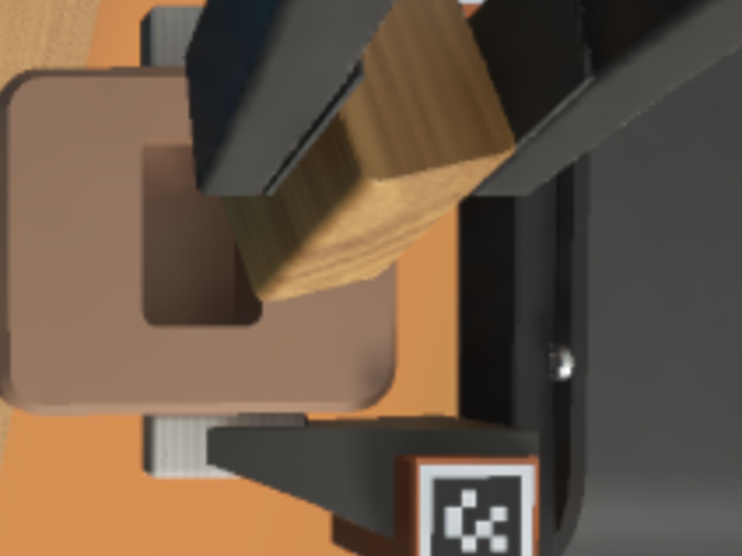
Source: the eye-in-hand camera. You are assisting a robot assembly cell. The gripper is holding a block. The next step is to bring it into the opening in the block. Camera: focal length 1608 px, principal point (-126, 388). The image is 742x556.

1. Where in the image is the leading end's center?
(285, 187)

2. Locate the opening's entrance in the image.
(202, 230)

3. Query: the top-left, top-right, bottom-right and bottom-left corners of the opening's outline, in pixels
(142, 134), (262, 133), (262, 326), (142, 327)

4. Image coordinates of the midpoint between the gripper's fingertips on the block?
(357, 121)

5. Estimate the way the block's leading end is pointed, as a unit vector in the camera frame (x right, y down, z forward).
[-0.08, 0.28, 0.96]

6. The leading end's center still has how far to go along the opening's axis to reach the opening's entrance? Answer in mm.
Unclear from nearly end-on: roughly 29 to 52 mm. A look from the side would settle it.

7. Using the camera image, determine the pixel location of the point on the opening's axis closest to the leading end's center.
(287, 212)

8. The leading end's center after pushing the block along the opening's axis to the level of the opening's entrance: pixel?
(201, 210)

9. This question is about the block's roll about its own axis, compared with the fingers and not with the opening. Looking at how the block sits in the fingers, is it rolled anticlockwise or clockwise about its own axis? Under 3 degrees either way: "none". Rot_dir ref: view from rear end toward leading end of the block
Anticlockwise

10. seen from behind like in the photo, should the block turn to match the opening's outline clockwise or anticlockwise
clockwise

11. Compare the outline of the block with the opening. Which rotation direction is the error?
Counterclockwise

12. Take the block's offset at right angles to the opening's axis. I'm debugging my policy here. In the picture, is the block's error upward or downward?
Upward

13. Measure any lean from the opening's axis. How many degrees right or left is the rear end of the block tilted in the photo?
2.2° right.

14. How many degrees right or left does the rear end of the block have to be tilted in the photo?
2.2° left.

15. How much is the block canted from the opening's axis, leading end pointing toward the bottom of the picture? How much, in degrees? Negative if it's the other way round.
18.6

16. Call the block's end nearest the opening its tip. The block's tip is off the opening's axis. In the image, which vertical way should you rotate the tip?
Up

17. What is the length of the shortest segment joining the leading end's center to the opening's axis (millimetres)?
3 mm

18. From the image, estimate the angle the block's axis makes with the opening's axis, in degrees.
18.8 degrees
